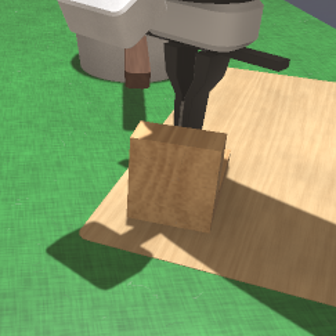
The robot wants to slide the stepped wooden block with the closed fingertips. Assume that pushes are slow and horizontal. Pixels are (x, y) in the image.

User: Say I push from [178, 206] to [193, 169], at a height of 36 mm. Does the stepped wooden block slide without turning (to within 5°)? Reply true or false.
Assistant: false
